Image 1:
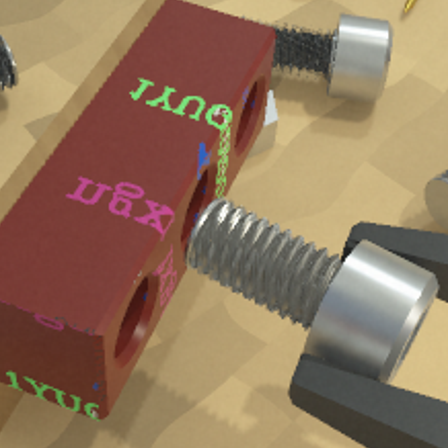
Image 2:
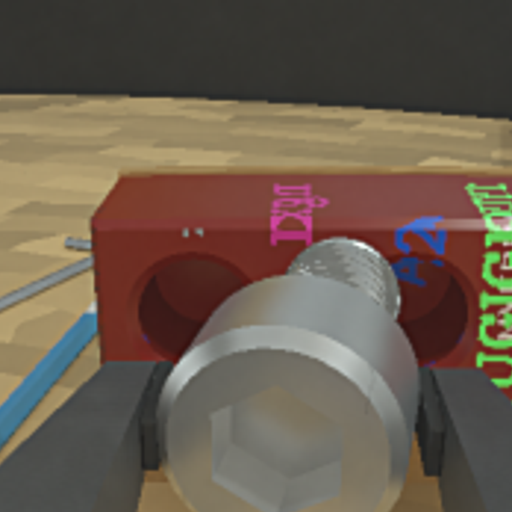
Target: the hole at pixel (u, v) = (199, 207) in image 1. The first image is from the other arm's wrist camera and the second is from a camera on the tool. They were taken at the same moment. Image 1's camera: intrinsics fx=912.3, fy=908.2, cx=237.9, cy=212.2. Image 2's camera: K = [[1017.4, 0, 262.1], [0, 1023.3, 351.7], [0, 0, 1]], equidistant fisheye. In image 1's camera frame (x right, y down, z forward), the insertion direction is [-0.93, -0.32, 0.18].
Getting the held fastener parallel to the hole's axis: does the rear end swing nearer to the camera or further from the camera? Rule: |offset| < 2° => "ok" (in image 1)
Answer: Further
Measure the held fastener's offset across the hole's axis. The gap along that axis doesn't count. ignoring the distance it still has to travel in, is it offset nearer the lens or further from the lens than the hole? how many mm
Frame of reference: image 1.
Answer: nearer the lens, 13.3 mm
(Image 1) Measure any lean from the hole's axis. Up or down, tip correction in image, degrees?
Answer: Down 8°
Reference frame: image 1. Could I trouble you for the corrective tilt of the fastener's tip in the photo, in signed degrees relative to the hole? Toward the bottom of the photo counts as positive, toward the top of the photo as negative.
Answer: +8°
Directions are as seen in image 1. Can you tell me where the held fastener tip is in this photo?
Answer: (204, 231)
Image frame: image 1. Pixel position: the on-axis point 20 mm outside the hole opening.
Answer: (272, 232)
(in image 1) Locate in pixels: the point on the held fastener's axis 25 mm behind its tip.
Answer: (294, 278)
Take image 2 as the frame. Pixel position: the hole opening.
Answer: (411, 319)
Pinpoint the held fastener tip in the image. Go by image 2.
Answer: (342, 293)
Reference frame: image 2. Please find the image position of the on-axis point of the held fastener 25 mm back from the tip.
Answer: (317, 352)
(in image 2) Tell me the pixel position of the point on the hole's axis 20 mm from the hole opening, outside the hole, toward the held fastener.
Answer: (423, 367)
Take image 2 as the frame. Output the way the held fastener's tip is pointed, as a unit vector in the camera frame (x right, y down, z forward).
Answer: [0.21, -0.39, 0.90]
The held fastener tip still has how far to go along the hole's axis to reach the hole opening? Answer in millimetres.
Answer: 6.0 mm
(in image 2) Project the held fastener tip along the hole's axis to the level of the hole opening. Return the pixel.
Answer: (340, 281)
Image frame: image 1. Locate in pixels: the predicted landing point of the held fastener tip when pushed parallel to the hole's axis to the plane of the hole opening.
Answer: (181, 223)
